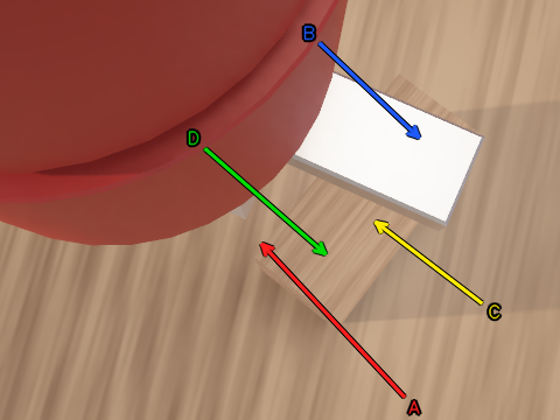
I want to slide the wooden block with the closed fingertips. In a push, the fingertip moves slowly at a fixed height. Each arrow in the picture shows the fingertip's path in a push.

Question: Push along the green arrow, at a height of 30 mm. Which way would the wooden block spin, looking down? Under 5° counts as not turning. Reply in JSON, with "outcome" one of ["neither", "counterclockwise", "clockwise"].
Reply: {"outcome": "counterclockwise"}
